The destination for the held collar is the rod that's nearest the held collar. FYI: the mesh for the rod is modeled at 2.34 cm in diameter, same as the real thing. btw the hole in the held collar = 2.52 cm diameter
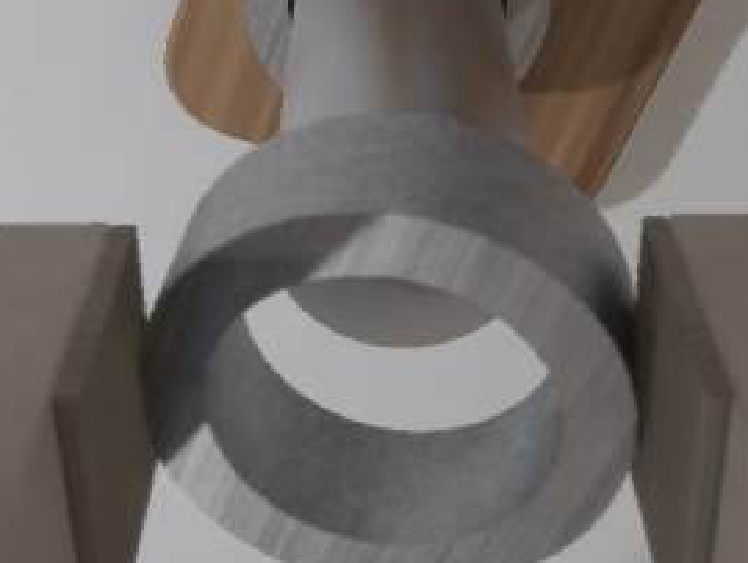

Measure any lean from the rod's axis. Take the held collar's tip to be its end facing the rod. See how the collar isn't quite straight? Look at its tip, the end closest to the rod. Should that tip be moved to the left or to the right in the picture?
Left
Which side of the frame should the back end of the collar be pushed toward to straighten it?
Right
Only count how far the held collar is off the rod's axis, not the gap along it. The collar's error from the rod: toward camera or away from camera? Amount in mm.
Toward camera, 1.7 mm.
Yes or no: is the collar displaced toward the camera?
Yes
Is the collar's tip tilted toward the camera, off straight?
Yes.
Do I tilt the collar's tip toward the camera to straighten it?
No.
